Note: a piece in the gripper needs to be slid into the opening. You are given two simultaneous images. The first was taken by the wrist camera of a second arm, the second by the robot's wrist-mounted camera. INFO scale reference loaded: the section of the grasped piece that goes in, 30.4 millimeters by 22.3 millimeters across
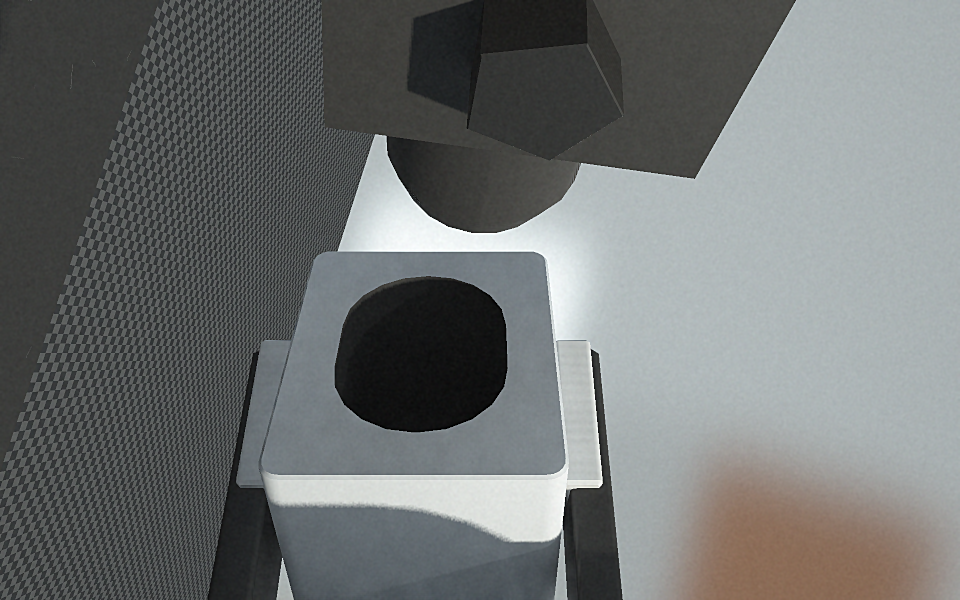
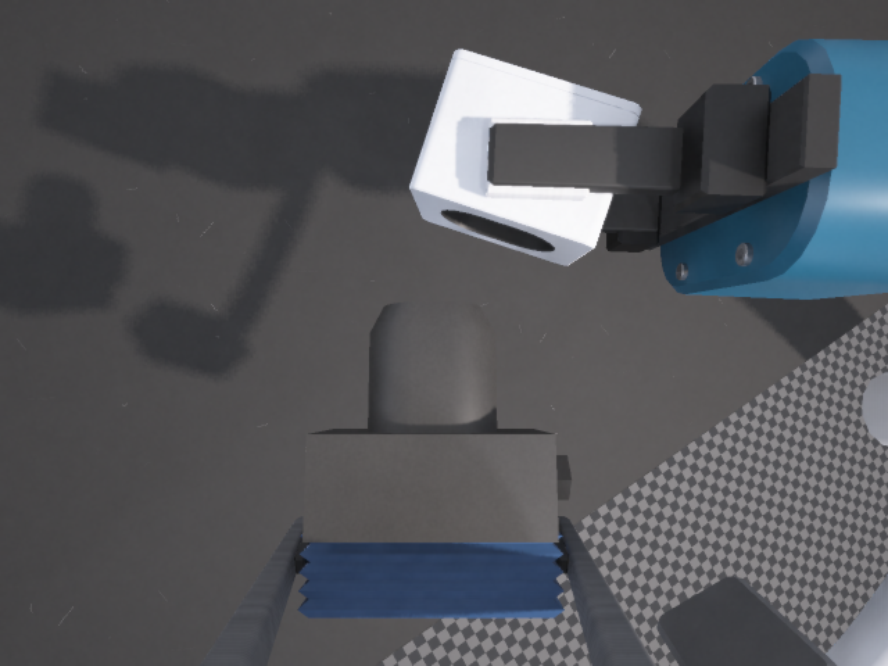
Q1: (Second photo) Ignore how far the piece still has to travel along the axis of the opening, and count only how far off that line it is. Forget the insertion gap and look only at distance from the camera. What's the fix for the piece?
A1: Move it away from the camera.
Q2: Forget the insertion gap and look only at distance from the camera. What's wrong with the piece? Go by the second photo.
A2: Too close to the camera.
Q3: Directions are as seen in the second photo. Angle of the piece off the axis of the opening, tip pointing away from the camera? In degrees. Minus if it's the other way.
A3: 10
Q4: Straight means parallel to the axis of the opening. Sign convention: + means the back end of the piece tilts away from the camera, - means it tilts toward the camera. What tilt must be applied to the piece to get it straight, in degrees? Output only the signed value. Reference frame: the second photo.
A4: +10
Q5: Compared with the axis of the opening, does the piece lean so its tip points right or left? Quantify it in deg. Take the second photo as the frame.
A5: 18° left
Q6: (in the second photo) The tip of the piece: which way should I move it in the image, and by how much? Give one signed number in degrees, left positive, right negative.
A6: -18°
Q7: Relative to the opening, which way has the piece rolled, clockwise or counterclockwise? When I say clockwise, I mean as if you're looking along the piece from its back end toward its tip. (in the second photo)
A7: Clockwise
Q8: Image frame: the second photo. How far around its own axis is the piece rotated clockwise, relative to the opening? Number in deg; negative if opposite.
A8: 2
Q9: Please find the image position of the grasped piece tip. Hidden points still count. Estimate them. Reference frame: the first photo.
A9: x=477, y=155
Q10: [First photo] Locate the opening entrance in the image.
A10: x=422, y=345
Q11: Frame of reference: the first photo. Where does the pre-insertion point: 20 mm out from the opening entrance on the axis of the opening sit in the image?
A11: x=415, y=221
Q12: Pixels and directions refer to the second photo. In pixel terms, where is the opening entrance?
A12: x=497, y=231
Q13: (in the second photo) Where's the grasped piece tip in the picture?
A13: x=432, y=308
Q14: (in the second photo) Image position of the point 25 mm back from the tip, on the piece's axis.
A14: x=432, y=412
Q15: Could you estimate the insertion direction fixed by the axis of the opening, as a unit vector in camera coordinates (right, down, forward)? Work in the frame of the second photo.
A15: [0.32, -0.95, -0.02]
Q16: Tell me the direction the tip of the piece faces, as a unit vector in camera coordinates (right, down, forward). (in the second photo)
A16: [0.00, -0.99, 0.14]
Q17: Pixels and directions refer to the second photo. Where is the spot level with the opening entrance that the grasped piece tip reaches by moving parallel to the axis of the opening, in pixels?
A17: x=464, y=214
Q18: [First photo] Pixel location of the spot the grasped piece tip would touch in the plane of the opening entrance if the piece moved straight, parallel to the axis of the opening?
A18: x=477, y=304
